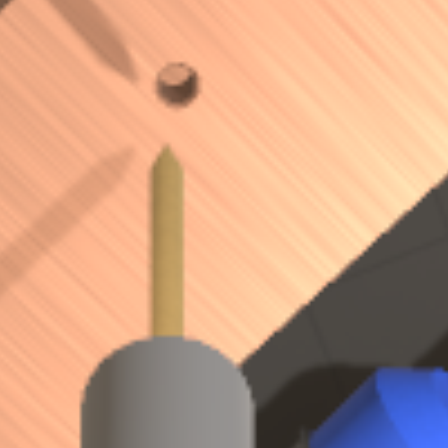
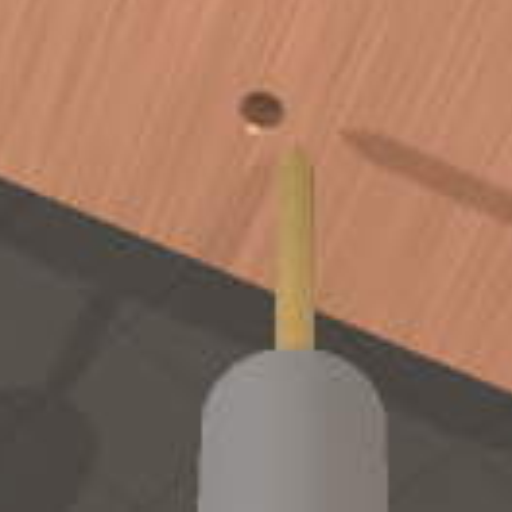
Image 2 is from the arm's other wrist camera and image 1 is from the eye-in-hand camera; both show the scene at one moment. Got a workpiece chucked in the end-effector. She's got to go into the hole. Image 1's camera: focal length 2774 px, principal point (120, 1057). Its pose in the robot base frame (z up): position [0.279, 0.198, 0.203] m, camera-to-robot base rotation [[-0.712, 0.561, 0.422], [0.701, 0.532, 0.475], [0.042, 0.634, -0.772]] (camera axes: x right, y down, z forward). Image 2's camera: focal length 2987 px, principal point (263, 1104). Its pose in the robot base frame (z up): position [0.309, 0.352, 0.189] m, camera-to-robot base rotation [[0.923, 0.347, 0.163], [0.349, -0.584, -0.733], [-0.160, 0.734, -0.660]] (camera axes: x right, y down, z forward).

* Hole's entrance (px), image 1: (177, 86)
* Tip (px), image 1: (166, 147)
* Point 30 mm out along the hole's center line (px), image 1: (207, 277)
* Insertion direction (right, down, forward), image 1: [-0.04, -0.63, 0.77]
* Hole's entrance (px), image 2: (262, 113)
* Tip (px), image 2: (295, 144)
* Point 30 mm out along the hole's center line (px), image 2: (174, 392)
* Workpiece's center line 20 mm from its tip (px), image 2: (294, 328)
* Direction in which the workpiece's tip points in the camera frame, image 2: [0.01, -0.74, 0.68]
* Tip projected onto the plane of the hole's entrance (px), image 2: (305, 112)
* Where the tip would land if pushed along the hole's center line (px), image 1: (163, 125)
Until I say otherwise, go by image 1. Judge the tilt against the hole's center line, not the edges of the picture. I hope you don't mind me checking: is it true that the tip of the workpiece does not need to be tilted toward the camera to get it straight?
Yes
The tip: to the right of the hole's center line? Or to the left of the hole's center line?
Left
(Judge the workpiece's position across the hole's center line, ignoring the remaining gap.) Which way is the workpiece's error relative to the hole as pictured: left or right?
Left
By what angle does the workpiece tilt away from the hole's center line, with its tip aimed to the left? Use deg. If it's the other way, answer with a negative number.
-4.2
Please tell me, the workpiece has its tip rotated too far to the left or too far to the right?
Too far to the right.
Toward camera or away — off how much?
2.4 mm away from the camera.
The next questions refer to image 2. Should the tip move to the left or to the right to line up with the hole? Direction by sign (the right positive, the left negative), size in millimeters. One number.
-2.5
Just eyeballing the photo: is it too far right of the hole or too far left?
It's too far right.
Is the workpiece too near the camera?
Yes
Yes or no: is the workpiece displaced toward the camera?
Yes
